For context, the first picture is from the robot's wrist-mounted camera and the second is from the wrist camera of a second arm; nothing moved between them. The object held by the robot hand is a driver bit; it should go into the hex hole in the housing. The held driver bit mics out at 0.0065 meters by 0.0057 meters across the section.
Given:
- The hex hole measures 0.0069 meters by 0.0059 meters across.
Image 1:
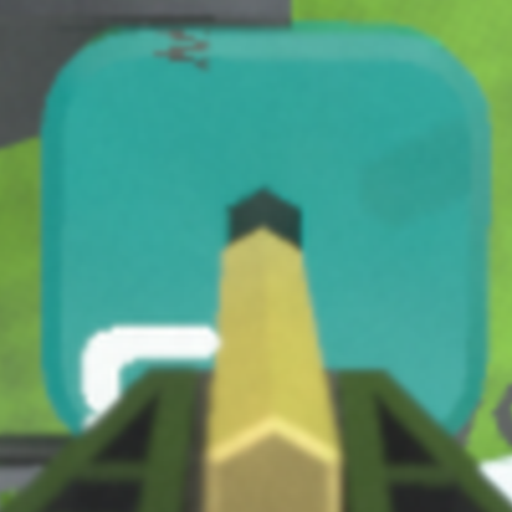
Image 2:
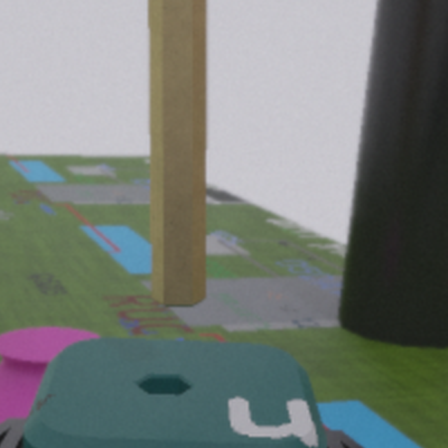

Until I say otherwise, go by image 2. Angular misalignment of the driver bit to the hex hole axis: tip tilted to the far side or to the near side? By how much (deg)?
near side, 0.5°
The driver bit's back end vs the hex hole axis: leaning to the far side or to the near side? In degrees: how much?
far side, 0.5°
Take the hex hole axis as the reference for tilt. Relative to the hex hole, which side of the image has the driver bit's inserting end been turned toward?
Right
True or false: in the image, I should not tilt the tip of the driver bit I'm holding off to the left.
False
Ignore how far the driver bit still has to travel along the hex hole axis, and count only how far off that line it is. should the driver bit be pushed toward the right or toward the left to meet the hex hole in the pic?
toward the left
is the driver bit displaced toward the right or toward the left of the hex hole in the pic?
toward the right
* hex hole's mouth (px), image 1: (264, 231)
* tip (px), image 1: (261, 272)
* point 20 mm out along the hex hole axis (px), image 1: (264, 277)
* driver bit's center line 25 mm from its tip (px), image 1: (264, 325)
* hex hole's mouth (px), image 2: (164, 383)
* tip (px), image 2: (178, 301)
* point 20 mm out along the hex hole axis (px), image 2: (170, 224)
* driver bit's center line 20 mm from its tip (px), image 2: (178, 133)
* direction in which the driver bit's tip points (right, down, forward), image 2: [0.00, 0.97, 0.26]
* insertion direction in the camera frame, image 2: [-0.05, 0.96, 0.27]
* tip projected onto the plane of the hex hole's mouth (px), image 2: (175, 384)
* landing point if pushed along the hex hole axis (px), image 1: (261, 248)
